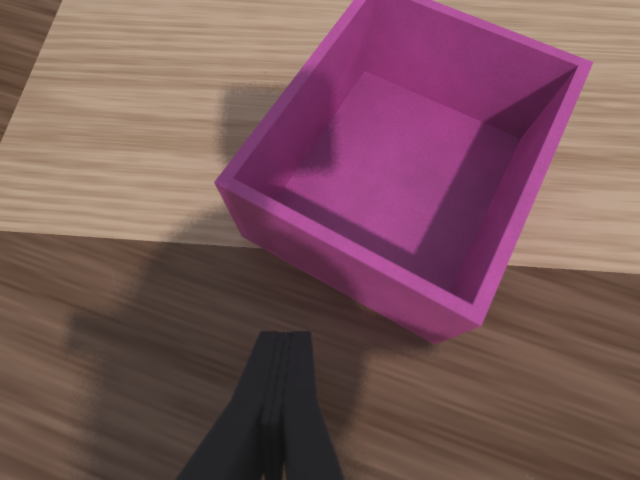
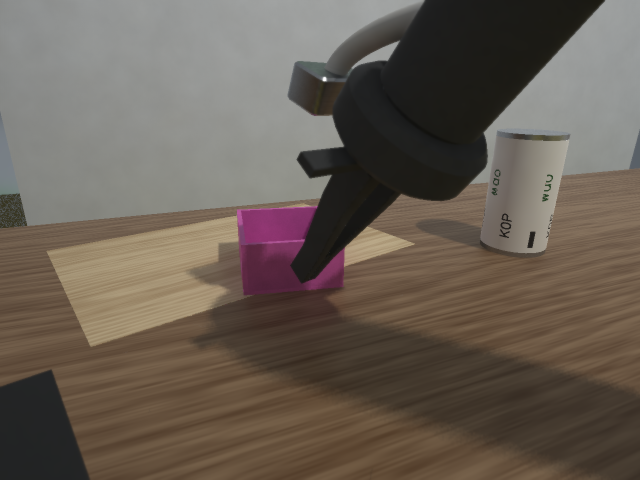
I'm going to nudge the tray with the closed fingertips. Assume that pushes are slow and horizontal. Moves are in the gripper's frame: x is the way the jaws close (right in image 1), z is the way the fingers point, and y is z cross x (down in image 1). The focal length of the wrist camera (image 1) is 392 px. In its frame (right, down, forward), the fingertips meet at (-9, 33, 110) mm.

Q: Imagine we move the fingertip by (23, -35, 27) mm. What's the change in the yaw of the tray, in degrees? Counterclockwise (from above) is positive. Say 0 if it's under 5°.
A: 0
